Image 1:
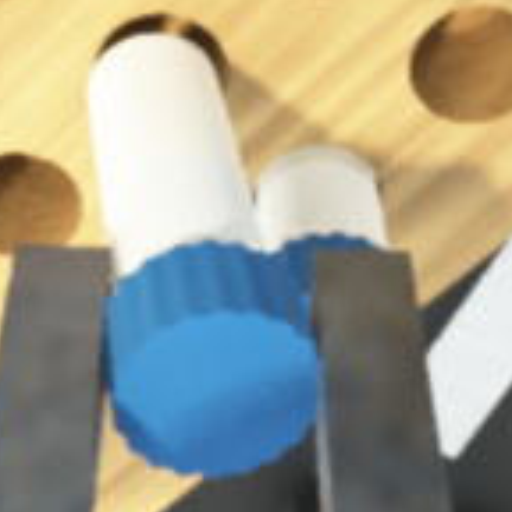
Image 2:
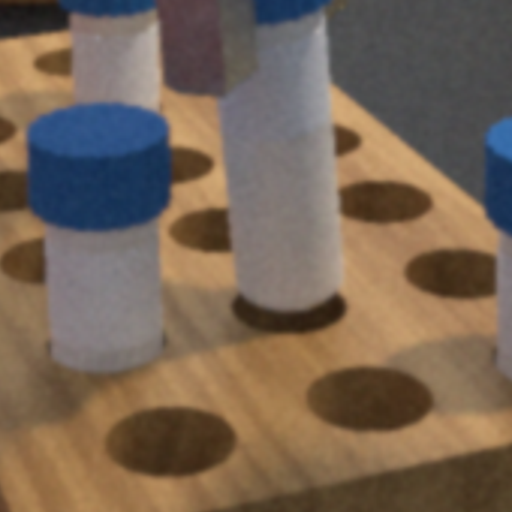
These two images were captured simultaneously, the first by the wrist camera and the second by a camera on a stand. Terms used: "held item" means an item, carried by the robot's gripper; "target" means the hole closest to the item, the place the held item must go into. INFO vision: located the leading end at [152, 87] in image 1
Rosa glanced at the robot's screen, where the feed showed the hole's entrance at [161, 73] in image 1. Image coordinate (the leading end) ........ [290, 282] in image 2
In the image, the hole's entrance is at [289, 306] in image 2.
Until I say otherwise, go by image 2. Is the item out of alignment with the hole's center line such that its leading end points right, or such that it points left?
right
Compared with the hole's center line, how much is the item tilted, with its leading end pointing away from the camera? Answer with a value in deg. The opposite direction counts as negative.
+7
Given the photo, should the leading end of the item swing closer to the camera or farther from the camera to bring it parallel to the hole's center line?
closer
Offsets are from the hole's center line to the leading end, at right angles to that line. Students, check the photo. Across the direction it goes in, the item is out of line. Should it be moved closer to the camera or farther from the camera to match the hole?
Closer
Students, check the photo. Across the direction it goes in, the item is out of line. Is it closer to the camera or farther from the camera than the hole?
Farther
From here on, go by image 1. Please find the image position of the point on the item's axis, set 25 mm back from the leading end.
[176, 199]
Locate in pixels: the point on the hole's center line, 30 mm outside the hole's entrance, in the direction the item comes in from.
[151, 207]
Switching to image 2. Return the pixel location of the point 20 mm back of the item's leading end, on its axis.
[279, 162]
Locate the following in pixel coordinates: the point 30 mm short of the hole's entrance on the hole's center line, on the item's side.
[286, 111]
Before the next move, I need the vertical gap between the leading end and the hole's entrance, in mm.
3
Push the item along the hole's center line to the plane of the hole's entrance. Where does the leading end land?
[290, 303]
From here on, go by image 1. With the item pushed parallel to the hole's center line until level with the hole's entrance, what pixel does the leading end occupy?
[153, 74]
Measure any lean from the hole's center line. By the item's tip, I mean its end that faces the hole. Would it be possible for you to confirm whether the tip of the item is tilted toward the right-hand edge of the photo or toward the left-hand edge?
It is tilted toward the left-hand edge.
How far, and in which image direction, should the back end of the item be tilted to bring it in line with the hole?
8° to the left
